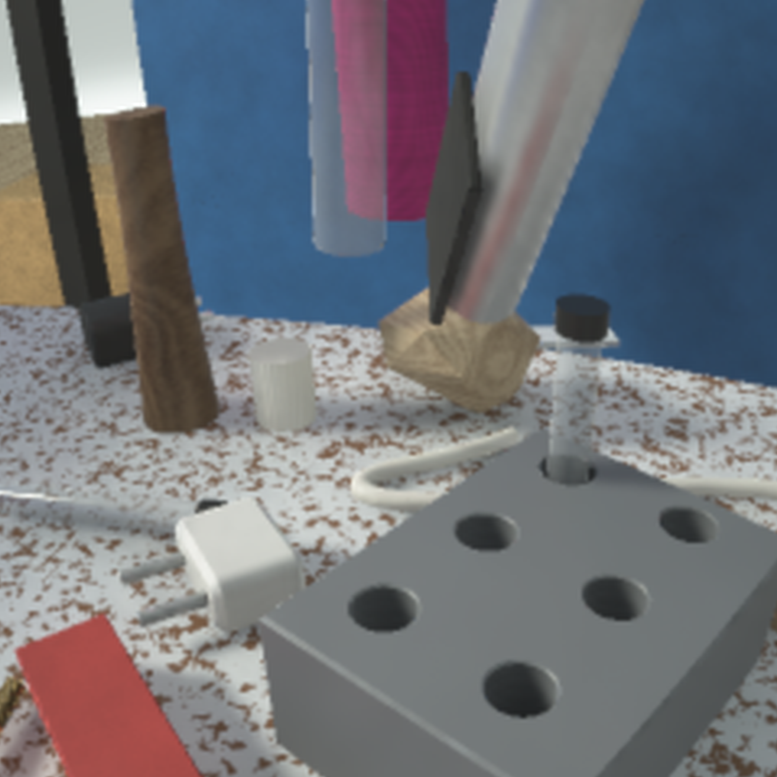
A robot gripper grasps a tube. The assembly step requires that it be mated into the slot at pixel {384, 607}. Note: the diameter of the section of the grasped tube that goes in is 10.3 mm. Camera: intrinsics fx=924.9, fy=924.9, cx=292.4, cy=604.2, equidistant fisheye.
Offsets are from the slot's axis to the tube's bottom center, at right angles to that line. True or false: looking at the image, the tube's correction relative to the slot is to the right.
True
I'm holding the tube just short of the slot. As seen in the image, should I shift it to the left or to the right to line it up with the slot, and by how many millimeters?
To the right, 3 mm
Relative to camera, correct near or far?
Far
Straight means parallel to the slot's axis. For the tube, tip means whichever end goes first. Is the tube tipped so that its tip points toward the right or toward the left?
Its tip points toward the left.
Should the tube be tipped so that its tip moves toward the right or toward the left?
Its tip should move toward the right.
